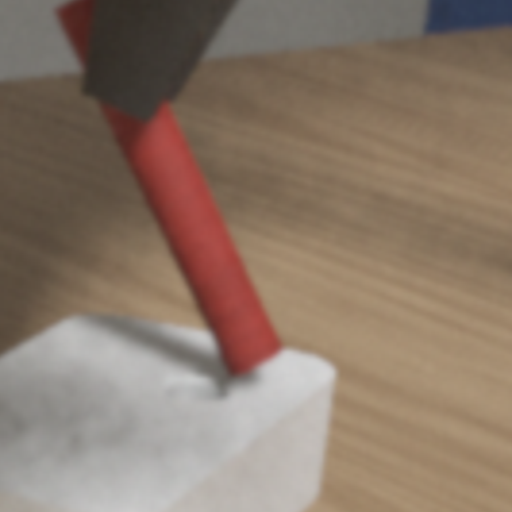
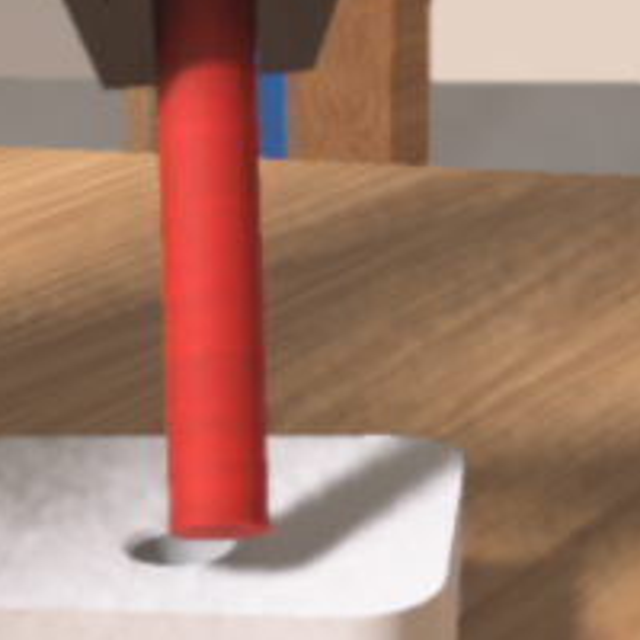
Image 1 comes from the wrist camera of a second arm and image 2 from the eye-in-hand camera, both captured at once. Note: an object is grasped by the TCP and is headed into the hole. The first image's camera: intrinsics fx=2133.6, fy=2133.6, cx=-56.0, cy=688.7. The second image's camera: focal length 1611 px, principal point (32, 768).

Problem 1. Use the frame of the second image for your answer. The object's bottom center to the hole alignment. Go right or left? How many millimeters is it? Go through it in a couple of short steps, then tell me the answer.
Bottom at (219, 532), hole at (178, 543)
Gap along the axis ≈ 3.1 mm
Pushed straight in, it lands at (220, 574)
Its miss has a component of 40.5 px right
Scale that way ≈ 14.23 px/mm
Offset = 40.5 / 14.23 = 2.8 mm
Answer: 2.8 mm left
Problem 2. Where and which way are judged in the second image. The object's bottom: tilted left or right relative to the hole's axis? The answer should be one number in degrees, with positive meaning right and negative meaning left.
-1
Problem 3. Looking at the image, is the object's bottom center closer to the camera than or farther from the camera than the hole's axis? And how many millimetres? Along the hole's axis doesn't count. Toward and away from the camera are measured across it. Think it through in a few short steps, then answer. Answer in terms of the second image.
The second image: bottom at (219, 532), hole at (178, 543)
The first image: bottom at (256, 362), hole at (197, 388)
Let g be the gap along the axis, d the offset away from the second image's camera, and s the offset to the right in the second image
s ≈ 2.8 mm
In the second image it looks 0.6 mm out along the axis: 0.92 g + 0.38 d = 0.6
In the first image it looks 6.4 mm across the axis (right is positive): -0.99 d + 0.16 s = 6.4
Solving: g = 3.1 mm, d = -6.0 mm
Answer: 6.0 mm closer
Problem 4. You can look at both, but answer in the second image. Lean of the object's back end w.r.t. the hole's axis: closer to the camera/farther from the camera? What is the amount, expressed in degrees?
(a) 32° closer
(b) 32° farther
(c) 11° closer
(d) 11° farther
b
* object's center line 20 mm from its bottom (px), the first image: (180, 203)
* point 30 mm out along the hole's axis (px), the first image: (225, 124)
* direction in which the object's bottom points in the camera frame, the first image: [0.46, 0.85, 0.25]
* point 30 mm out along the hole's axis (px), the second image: (152, 101)
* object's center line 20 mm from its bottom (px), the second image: (211, 242)
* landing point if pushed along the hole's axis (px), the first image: (253, 388)
